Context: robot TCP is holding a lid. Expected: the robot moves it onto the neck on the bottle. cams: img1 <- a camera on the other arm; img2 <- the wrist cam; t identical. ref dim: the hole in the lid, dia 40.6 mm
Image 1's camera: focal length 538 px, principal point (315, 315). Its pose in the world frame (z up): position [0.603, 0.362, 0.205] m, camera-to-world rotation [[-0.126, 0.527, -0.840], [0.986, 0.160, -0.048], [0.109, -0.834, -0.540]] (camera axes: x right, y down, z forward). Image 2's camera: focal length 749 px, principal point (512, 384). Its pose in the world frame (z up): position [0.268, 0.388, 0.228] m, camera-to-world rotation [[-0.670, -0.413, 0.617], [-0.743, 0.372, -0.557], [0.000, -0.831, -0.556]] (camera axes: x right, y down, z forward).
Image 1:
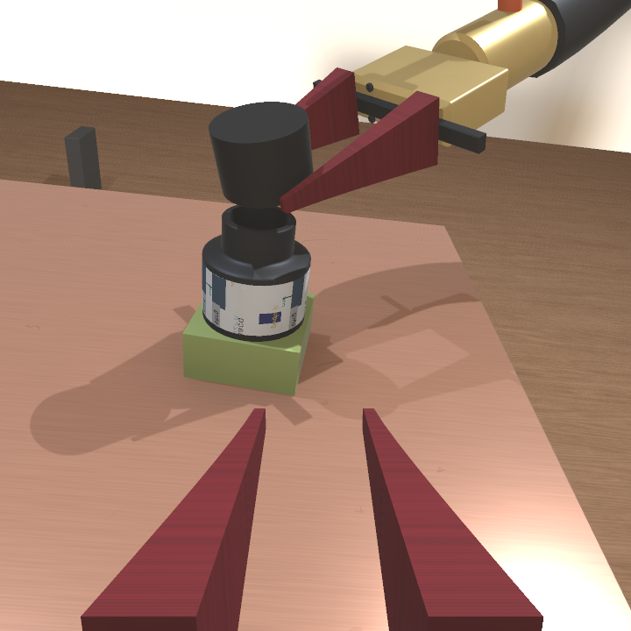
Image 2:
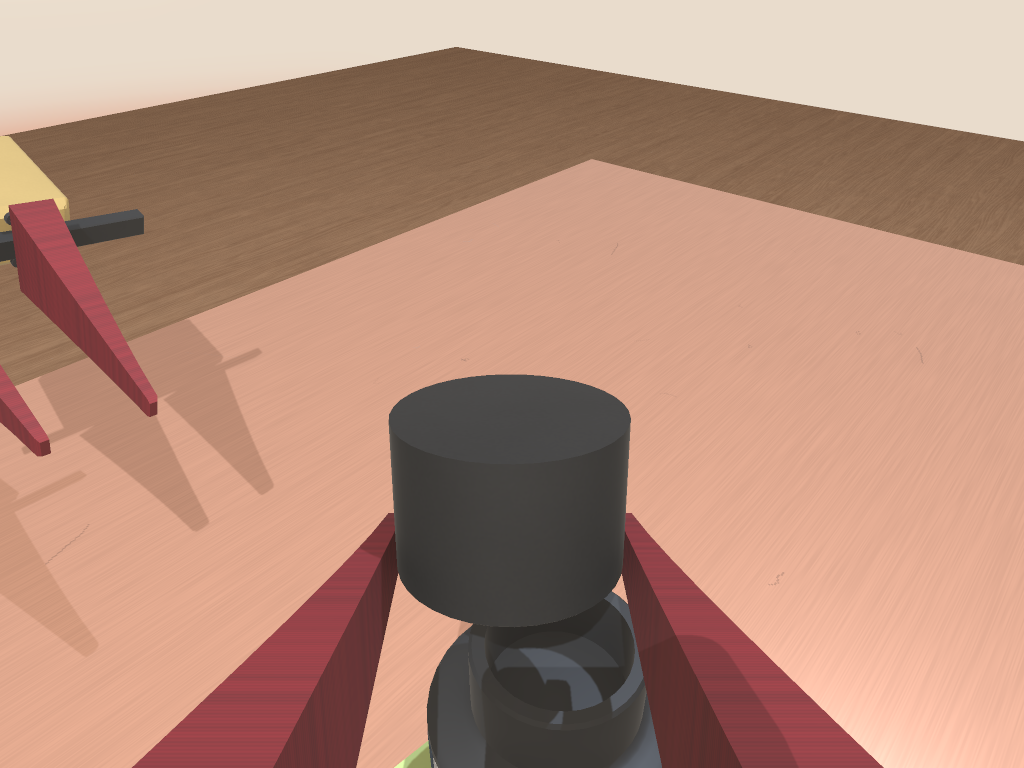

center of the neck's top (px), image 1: (259, 216)
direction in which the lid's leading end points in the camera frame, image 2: [0.00, 0.94, 0.33]
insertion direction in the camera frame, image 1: [-0.11, 0.83, 0.54]
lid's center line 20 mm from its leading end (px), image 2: (509, 468)
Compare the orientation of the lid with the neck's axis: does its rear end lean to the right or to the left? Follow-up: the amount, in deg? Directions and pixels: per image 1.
11.4° left
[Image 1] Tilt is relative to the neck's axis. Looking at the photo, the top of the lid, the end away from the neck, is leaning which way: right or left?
left
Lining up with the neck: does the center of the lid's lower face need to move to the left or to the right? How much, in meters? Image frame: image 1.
0.0034 m left
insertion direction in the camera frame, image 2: [0.00, 0.83, 0.56]
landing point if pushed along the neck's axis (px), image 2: (510, 627)
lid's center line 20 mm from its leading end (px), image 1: (262, 145)
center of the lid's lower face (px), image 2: (510, 557)
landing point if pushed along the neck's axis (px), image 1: (265, 225)
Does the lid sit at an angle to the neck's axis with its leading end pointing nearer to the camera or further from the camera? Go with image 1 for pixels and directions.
further
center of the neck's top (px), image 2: (559, 642)
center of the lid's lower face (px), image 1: (268, 183)
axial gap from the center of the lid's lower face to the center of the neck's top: 0.0223 m
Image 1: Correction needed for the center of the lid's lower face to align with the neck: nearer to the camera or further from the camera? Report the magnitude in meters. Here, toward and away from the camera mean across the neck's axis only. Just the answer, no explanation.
0.0108 m further
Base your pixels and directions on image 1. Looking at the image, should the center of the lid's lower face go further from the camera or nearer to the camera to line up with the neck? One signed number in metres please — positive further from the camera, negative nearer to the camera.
0.0108
